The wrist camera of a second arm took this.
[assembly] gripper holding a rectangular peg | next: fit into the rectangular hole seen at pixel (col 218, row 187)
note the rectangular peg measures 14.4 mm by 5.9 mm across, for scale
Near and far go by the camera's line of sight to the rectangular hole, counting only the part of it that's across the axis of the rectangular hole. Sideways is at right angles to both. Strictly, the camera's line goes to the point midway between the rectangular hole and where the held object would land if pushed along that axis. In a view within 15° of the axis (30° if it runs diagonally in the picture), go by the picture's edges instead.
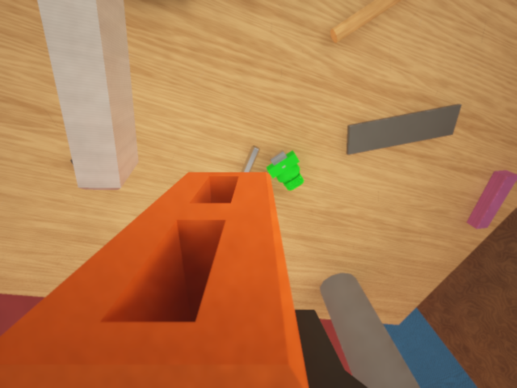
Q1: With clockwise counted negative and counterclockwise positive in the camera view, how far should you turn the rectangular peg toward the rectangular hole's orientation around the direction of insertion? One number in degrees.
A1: -16°
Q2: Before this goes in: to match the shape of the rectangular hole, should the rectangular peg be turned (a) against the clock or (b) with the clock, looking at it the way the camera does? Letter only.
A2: b
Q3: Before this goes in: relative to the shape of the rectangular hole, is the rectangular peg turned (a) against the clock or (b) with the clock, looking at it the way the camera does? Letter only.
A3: a
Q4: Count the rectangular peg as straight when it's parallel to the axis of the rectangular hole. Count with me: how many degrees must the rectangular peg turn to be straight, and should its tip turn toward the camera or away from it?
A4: 6 degrees, toward the camera.
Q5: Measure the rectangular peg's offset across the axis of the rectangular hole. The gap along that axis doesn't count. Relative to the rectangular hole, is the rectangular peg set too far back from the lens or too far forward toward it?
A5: Too far back from the lens, 10 mm.
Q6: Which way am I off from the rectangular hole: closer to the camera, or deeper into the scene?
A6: Deeper into the scene.
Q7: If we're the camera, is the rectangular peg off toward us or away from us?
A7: away from us
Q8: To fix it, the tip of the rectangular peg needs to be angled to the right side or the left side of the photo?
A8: It needs to be angled to the right side.
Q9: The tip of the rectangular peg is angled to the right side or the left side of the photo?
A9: It is angled to the left side.
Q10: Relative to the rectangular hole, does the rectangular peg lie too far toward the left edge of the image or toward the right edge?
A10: It lies too far toward the left edge.
